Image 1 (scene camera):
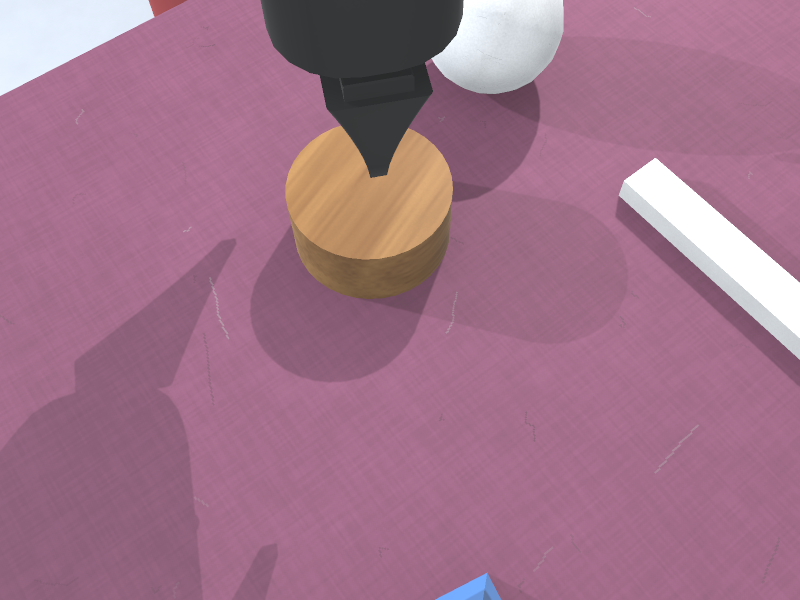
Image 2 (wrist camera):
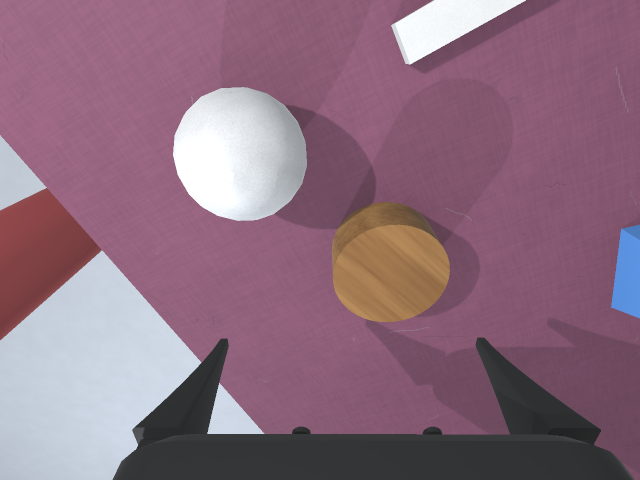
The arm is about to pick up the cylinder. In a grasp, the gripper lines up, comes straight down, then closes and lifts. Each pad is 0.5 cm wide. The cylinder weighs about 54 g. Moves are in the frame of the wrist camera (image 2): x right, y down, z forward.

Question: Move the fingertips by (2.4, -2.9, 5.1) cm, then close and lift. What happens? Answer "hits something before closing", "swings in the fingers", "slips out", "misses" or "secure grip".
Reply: secure grip
